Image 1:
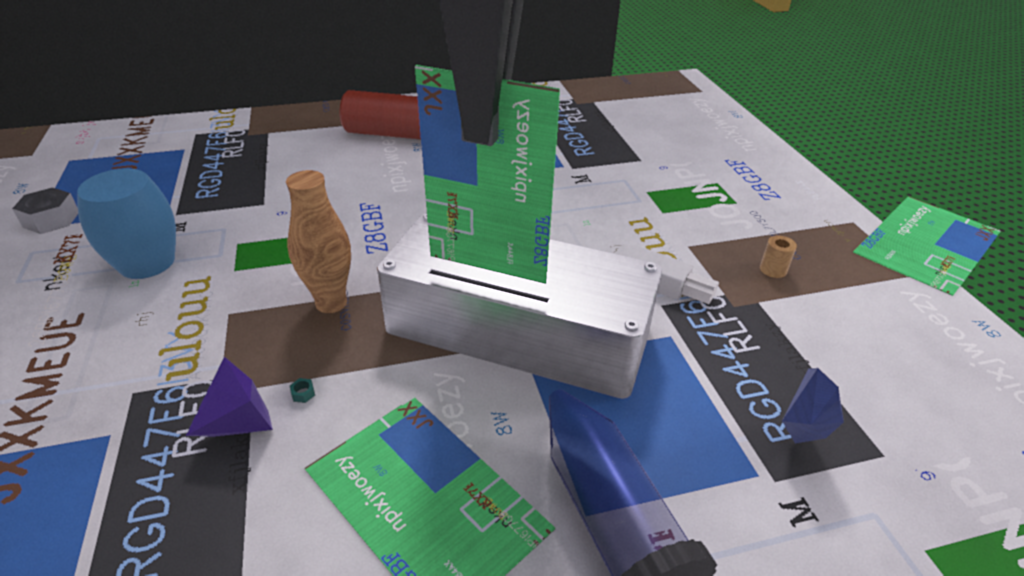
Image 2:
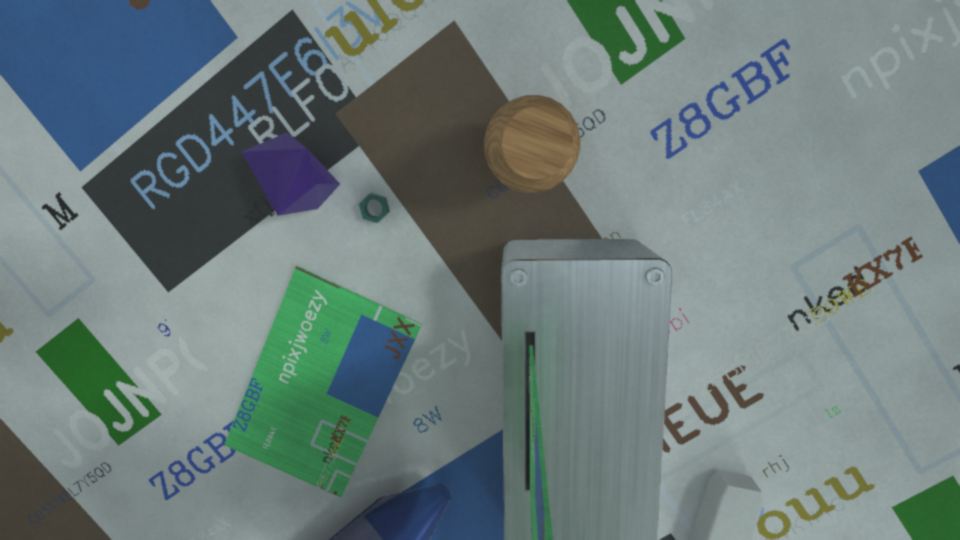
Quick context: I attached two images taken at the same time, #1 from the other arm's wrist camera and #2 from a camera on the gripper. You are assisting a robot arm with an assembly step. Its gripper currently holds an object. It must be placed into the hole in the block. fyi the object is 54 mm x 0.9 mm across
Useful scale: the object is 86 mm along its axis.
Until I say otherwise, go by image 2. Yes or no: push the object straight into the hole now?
Yes. It's lined up and straight, so slide it straight in.
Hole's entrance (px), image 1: (487, 285)
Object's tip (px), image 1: (487, 270)
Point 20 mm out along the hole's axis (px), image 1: (487, 248)
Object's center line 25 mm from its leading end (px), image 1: (486, 222)
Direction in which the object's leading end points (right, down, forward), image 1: [-0.02, 0.77, 0.64]
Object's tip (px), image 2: (531, 427)
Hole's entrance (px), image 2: (530, 414)
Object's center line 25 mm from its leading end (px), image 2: (534, 472)
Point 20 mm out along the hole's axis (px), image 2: (532, 446)
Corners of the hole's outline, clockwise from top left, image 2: (525, 333), (535, 333), (534, 490), (525, 490)
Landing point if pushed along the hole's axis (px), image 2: (530, 414)
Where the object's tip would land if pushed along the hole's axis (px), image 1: (487, 285)
